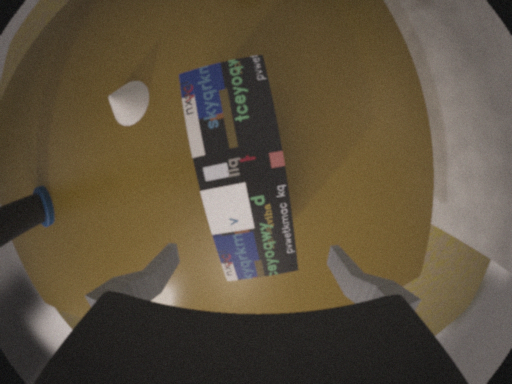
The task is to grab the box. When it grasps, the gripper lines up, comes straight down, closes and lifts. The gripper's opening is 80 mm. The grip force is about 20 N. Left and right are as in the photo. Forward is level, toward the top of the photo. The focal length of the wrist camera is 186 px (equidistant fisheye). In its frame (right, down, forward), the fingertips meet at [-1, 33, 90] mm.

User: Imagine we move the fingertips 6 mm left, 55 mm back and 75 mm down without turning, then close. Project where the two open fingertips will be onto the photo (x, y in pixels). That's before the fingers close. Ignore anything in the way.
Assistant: [209, 260] and [288, 261]

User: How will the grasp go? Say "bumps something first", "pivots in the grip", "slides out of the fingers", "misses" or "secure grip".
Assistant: slides out of the fingers
